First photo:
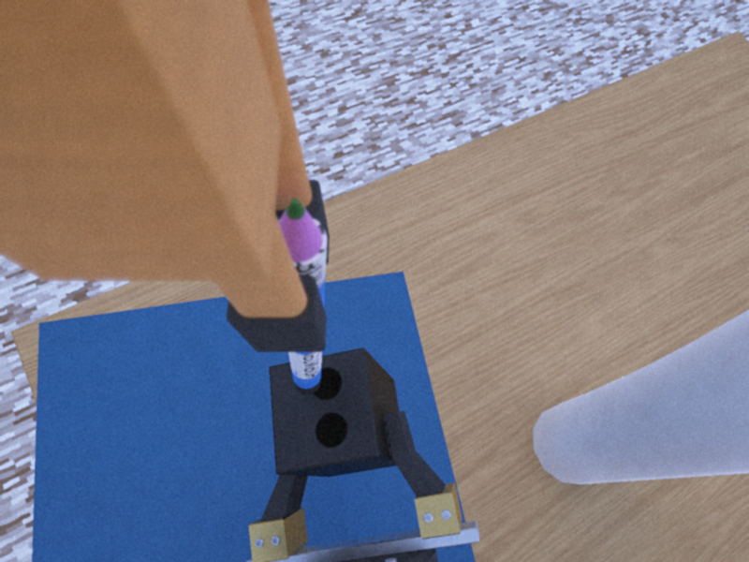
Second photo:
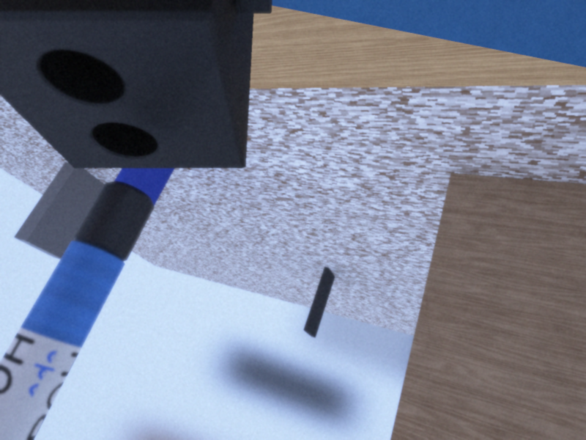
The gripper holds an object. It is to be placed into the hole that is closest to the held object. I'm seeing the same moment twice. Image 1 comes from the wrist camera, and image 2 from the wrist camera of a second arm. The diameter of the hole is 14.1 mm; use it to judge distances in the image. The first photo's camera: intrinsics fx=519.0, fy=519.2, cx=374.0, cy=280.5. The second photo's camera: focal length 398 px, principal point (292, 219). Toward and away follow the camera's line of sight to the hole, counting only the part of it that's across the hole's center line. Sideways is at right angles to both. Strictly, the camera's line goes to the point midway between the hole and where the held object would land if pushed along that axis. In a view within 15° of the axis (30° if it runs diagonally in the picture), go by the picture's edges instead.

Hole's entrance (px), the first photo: (325, 383)
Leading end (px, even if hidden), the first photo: (307, 382)
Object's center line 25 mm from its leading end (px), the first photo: (306, 368)
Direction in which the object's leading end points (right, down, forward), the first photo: [-0.10, 0.38, 0.92]
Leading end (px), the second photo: (132, 192)
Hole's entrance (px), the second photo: (125, 142)
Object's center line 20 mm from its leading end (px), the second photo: (84, 279)
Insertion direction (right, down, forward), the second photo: [0.00, -0.92, 0.38]
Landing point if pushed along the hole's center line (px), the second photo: (141, 139)
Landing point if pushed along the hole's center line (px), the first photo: (317, 387)
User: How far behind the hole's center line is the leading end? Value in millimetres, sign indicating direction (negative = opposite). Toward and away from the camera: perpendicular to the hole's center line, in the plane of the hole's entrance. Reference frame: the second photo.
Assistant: -2.8
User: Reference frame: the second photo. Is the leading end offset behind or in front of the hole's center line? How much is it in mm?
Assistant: In front, 2.8 mm
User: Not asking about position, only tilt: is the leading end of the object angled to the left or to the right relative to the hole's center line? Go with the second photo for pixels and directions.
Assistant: Right
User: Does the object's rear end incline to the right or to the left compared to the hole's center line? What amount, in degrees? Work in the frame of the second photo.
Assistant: Left, 16.9°
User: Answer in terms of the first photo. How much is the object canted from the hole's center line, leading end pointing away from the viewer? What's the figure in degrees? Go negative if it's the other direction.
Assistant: 15.2
